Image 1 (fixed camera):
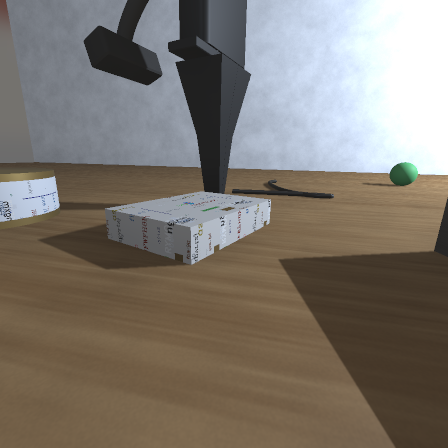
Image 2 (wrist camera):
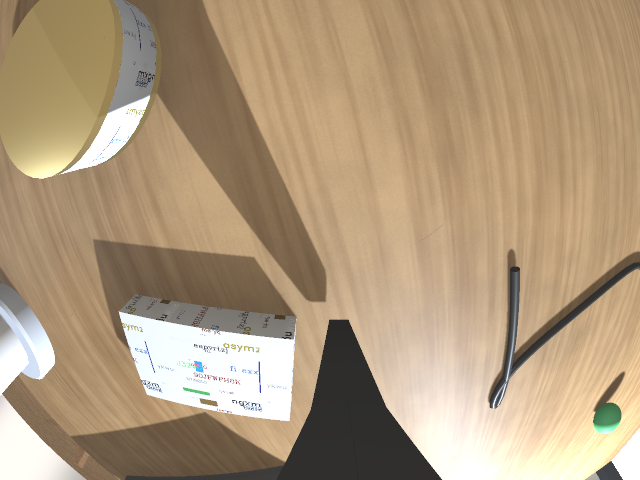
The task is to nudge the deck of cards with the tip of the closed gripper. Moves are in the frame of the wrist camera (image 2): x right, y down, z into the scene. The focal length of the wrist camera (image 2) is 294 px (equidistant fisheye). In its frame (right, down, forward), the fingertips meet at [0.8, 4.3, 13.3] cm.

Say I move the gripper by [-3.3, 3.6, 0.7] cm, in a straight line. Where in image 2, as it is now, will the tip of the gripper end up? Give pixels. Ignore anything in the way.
[272, 389]

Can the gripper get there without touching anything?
No
